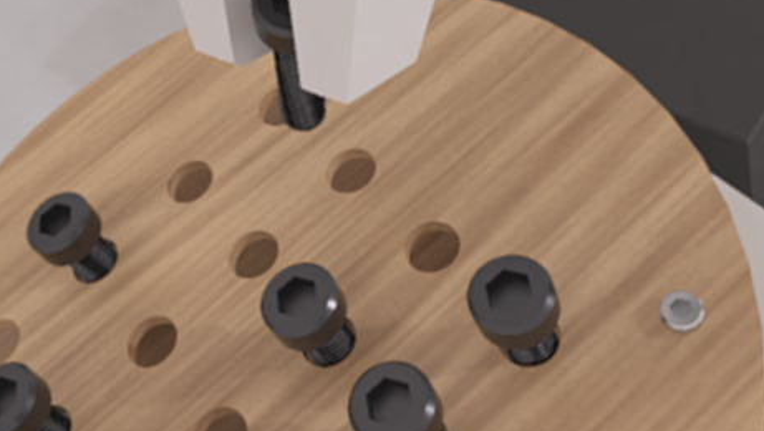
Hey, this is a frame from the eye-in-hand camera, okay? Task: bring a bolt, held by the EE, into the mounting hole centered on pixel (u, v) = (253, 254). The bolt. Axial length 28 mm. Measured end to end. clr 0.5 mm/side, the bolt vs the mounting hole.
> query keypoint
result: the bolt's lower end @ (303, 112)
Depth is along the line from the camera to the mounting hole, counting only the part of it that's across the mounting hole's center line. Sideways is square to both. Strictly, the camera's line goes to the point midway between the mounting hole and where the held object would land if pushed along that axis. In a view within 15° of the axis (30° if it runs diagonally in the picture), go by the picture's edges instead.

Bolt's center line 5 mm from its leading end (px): (301, 94)
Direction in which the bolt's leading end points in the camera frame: [0.05, 0.49, 0.87]
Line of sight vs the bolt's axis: 26 degrees
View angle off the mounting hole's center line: 37 degrees
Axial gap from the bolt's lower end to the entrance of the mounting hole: 10.8 mm
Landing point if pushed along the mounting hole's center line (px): (329, 158)
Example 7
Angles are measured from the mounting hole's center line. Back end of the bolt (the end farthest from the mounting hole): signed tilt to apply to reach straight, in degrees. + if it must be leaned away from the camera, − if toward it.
18°
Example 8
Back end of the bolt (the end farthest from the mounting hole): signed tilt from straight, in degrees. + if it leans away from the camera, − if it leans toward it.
-18°
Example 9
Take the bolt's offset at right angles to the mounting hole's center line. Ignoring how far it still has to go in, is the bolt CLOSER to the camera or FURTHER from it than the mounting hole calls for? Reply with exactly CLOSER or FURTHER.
FURTHER
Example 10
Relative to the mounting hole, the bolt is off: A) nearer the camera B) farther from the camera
B
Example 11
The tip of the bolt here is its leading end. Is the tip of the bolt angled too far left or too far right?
Too far left
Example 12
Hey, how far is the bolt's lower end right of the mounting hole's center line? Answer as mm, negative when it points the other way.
15.5
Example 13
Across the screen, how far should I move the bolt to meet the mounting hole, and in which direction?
15.5 mm to the left
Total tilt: 21 degrees
